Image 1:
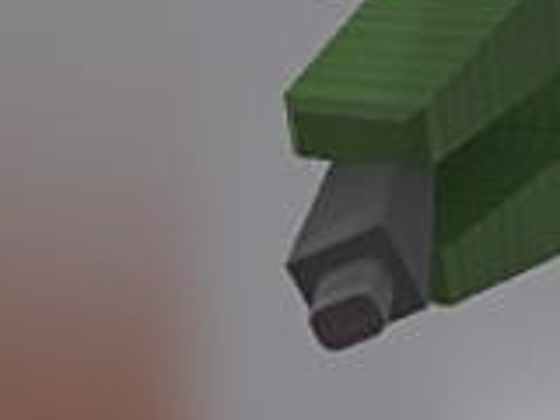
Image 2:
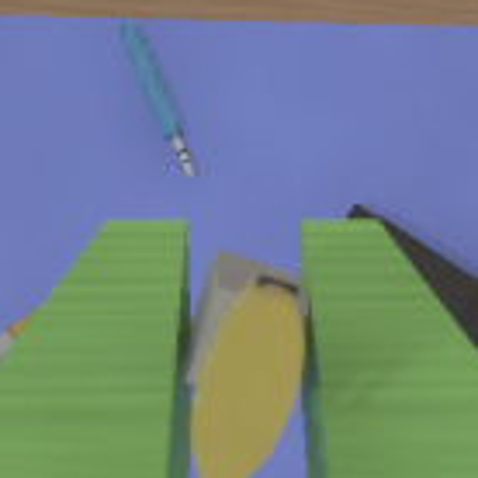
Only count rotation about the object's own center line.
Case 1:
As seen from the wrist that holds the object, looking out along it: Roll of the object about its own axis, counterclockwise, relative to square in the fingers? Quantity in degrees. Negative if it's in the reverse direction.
-19.3
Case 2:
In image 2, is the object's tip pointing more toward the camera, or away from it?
Away
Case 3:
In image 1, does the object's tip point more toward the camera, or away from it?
Toward
